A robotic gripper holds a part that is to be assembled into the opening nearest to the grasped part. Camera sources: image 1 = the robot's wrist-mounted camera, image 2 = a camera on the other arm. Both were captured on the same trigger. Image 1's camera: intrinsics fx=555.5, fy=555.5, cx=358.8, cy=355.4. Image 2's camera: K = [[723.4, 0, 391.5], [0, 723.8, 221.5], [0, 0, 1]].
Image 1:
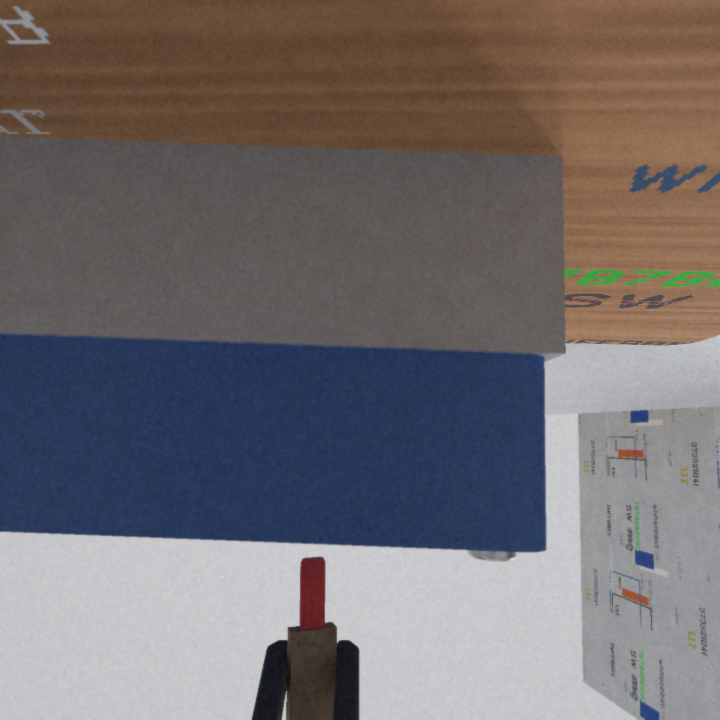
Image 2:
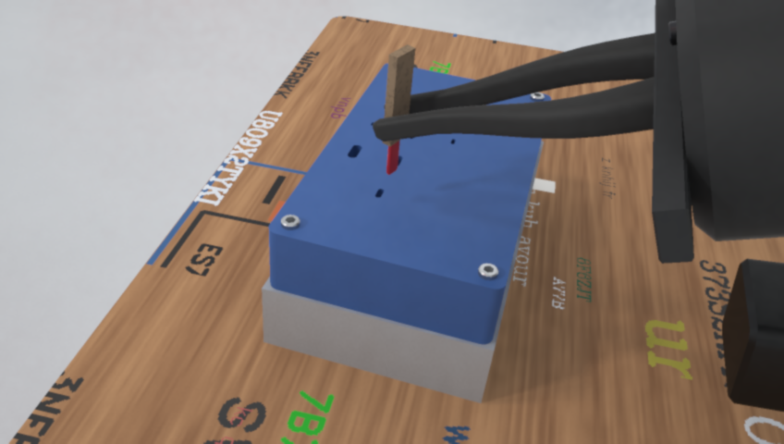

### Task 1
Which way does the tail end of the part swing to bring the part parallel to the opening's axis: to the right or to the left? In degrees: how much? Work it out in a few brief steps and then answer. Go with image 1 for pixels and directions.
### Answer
Tip at x=313, y=557
20 mm back along its center line: x=311, y=679
If it were straight, that would be at x=307, y=679
The difference has a component of 4.4 px to the right
At about 5.85 px/mm, that's 4.4 / 5.85 = 0.8 mm
Its tail end leans asin(0.8 / 20) = 2° that way, so its tip points to the left
Answer: left, 2°

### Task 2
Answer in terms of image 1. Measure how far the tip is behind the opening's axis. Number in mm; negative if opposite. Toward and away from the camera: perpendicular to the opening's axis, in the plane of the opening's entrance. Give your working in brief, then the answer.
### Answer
Image 1: tip at x=313, y=557, opening at x=309, y=498
Image 2: tip at x=391, y=171, opening at x=379, y=193
Let g be the gap along the axis, d the offset away from image 1's camera, and s the offset to the right in image 1
s ≈ 1.3 mm
In image 1 it looks 10.2 mm out along the axis: 0.99 g - 0.11 d = 10.2
In image 2 it looks 3.0 mm across the axis (right is positive): -0.95 d - 0.32 s = 3.0
Solving: g = 9.9 mm, d = -3.6 mm
Answer: -3.6

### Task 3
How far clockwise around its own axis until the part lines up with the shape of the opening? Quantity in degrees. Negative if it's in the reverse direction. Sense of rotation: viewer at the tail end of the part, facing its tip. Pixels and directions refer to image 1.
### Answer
-21

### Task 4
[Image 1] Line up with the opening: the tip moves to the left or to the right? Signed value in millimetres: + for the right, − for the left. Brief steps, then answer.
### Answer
Tip at x=313, y=557, opening at x=309, y=498
Gap along the axis ≈ 9.9 mm
Pushed straight in, it lands at x=315, y=500
Its miss has a component of 6.9 px to the right
Scale that way ≈ 5.5 px/mm
Offset = 6.9 / 5.5 = 1.3 mm
Answer: -1.3

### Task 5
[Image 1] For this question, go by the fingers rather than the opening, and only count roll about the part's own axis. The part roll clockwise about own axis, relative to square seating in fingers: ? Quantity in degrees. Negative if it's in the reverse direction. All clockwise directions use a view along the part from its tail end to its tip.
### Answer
21

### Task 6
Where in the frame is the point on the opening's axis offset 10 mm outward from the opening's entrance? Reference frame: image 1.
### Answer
x=306, y=554

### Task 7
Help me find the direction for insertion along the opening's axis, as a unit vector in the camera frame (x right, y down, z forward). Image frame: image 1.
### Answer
[0.04, -0.99, 0.14]

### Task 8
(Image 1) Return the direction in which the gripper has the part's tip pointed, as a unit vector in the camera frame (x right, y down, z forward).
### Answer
[0.00, -0.99, 0.14]

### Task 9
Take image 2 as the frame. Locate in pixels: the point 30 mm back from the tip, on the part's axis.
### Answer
x=399, y=81

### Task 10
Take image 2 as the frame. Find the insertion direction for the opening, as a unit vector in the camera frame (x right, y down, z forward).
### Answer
[-0.08, 0.79, 0.61]

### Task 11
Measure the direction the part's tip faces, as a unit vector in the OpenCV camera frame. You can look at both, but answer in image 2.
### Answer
[-0.07, 0.77, 0.64]

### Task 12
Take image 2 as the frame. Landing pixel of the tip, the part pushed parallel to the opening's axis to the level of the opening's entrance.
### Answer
x=389, y=198

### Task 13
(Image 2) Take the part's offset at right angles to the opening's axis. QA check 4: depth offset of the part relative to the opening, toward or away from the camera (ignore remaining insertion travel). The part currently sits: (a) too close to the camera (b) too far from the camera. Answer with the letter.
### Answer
a

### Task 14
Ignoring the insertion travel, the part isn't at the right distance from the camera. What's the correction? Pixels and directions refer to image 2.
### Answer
Move it farther from the camera.

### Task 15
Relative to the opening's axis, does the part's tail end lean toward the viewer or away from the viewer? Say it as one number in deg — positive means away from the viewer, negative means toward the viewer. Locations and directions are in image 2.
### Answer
-2

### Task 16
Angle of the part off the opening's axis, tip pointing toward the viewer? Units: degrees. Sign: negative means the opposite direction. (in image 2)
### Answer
-2
